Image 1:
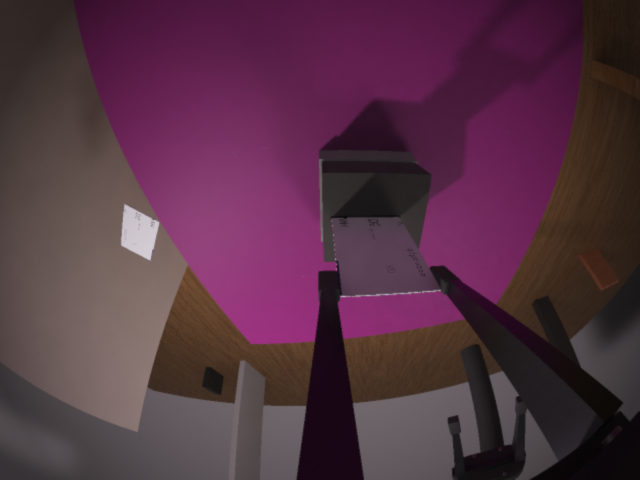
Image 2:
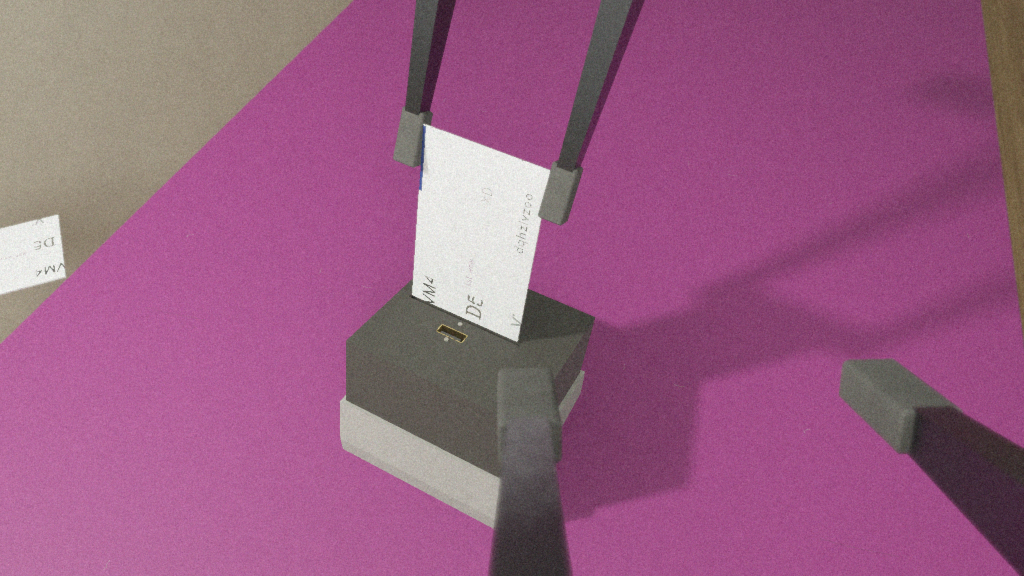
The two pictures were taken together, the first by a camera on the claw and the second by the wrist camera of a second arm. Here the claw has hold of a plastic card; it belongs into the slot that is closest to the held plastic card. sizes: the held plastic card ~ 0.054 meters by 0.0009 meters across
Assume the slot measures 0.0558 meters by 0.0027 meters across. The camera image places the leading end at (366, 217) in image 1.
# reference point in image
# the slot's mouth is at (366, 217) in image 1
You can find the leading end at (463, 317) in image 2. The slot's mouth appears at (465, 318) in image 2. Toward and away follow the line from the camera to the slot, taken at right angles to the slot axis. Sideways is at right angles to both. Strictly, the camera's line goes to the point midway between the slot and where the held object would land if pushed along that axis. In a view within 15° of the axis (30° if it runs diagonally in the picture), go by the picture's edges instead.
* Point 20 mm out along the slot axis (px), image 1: (371, 230)
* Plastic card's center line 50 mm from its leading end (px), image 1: (379, 253)
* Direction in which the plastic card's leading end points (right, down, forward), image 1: [-0.02, -0.53, 0.85]
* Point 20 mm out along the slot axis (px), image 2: (469, 284)
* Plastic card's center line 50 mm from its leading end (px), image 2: (475, 225)
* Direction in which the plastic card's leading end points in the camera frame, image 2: [-0.13, 0.77, 0.62]
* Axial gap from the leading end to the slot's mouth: 0.0002 m
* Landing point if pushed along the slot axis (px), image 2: (463, 317)
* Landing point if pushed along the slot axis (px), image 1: (366, 217)
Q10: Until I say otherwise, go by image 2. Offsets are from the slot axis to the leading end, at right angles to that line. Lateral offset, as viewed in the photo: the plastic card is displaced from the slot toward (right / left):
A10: Left
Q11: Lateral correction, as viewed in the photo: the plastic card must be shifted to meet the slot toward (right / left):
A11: Right
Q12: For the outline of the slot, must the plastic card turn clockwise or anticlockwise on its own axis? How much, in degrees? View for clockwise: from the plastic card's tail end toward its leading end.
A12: 0°
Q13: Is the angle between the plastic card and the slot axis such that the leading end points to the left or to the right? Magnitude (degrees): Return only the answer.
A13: 0°
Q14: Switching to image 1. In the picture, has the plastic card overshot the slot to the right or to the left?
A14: It has overshot to the left.
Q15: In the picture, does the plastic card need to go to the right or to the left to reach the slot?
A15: It needs to go to the right.
